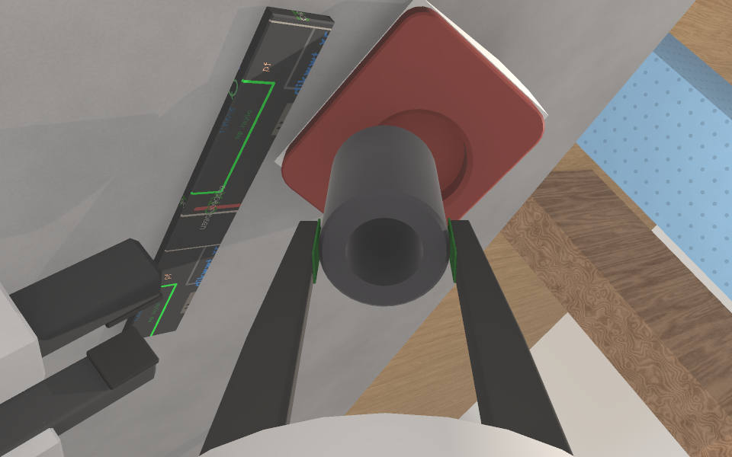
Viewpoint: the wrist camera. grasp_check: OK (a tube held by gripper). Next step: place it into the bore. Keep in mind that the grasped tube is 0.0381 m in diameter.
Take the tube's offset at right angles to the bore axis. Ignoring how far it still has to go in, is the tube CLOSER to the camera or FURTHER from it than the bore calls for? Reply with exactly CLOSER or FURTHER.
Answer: CLOSER
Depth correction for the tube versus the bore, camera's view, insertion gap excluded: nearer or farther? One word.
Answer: farther
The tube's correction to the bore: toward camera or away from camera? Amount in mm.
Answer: Away from camera, 2.3 mm.
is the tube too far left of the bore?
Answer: yes
